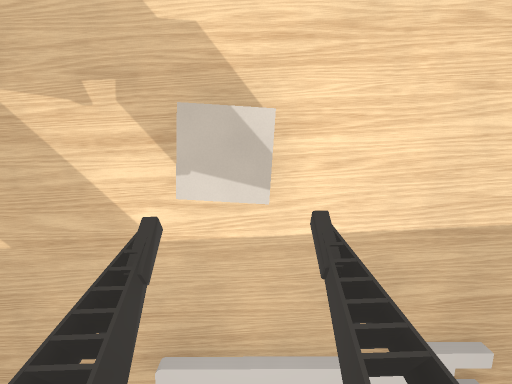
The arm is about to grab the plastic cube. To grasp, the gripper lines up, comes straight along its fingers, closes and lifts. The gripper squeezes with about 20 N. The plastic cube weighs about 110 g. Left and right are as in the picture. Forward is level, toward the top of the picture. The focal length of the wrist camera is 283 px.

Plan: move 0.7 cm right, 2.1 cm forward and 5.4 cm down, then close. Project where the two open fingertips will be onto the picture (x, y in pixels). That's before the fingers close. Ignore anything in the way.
[195, 168] and [305, 164]

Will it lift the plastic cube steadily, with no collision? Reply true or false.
false

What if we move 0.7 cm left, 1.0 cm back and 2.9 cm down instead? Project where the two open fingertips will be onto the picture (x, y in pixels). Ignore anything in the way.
[166, 224] and [288, 220]

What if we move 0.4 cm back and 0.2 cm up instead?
[159, 231] and [311, 225]

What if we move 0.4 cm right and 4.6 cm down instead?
[189, 202] and [302, 198]

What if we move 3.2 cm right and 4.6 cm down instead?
[233, 202] and [346, 198]
